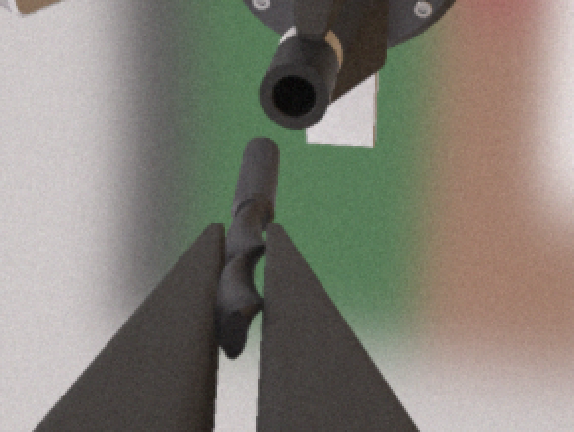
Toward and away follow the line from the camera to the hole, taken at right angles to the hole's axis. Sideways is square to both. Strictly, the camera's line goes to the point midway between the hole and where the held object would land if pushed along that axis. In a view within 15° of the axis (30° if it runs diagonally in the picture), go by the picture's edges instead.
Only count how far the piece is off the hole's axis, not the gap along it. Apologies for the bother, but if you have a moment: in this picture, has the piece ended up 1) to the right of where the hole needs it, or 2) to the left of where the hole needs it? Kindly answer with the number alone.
2
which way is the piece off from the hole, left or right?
left
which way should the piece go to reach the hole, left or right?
right
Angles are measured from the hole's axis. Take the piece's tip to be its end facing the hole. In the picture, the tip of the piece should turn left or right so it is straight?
right
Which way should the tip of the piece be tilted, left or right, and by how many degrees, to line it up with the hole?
Right, 4 degrees
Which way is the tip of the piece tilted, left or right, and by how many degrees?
Left, 4 degrees
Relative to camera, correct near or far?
Near
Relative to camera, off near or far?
Far
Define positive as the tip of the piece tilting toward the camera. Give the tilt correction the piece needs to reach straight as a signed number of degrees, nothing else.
11
